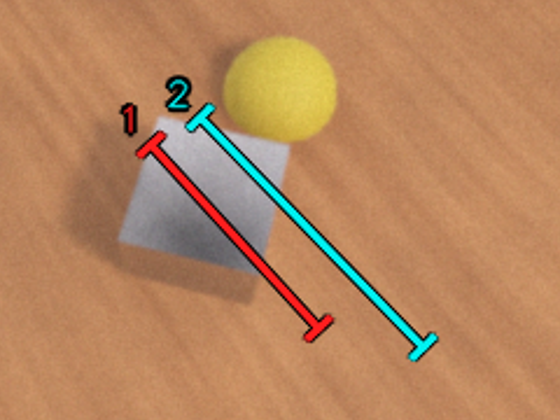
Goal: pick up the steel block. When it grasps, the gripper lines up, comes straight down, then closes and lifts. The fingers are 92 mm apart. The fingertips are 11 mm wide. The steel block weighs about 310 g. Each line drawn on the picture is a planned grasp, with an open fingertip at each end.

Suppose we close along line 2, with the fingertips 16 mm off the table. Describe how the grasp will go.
It slips out as the fingers close.
